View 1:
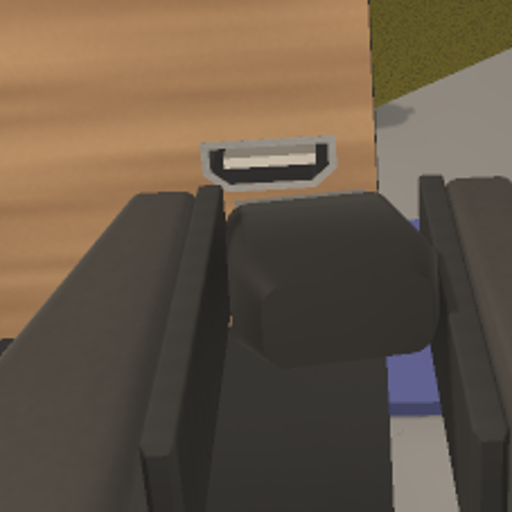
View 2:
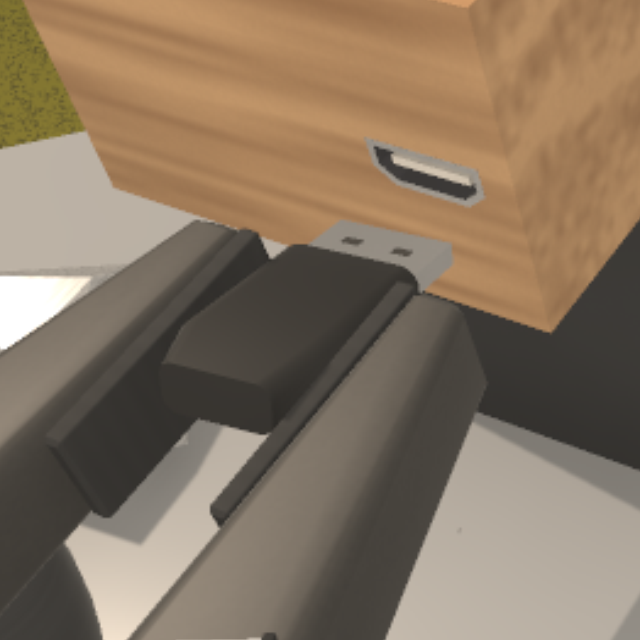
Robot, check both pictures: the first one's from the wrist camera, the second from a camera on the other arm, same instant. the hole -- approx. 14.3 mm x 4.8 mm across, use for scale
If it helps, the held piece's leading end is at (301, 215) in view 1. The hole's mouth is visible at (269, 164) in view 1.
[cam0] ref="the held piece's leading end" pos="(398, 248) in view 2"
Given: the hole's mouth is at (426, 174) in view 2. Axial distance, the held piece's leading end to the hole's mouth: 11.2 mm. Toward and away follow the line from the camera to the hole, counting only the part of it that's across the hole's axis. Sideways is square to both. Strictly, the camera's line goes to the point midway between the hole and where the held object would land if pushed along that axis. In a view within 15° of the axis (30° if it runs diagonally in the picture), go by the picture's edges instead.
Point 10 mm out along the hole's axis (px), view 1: (264, 208)
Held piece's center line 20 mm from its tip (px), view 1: (324, 267)
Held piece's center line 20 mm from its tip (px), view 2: (296, 332)
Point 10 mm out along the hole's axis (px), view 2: (375, 229)
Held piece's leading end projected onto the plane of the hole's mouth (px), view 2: (454, 185)
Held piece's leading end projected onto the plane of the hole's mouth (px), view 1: (302, 165)

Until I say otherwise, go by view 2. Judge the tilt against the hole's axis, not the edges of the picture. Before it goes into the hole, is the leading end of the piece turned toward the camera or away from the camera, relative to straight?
away

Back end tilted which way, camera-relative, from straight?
Toward the camera.

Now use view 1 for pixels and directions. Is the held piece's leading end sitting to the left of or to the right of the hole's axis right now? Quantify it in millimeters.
4.0 mm right

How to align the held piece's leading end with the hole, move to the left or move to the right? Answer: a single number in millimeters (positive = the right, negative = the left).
-4.0
